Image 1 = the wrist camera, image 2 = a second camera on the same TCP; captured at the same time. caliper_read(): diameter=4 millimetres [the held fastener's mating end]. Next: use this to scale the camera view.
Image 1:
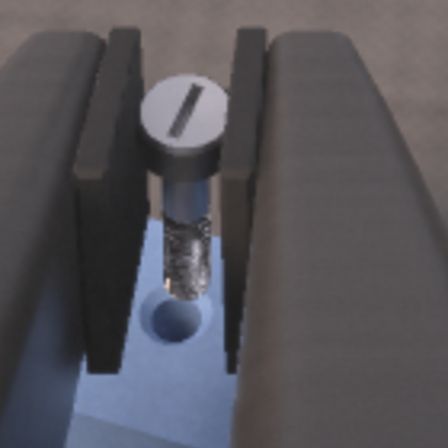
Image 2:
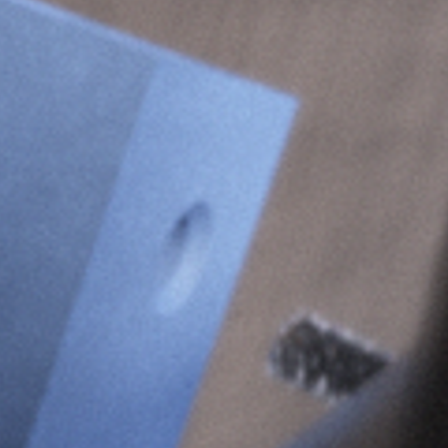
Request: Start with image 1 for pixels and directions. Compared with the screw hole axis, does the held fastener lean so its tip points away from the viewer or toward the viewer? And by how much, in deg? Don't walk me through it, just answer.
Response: 3° away
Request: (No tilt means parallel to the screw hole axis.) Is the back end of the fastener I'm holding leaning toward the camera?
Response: Yes.
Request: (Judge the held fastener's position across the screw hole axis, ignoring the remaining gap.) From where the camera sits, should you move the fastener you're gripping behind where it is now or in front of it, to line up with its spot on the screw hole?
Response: Behind
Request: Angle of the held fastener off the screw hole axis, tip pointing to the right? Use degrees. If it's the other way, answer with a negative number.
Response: -2
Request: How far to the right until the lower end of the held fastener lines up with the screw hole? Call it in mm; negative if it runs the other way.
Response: -1.2
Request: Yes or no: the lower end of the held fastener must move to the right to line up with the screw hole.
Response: No
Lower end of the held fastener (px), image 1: (186, 281)
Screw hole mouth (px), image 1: (175, 313)
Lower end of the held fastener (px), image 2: (286, 343)
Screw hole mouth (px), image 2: (183, 259)
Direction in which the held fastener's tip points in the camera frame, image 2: [-0.88, -0.42, 0.22]
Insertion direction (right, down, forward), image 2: [-0.91, -0.37, 0.20]
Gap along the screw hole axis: 7.4 mm
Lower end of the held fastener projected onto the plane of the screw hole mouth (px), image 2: (162, 293)
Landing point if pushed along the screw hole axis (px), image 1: (190, 331)
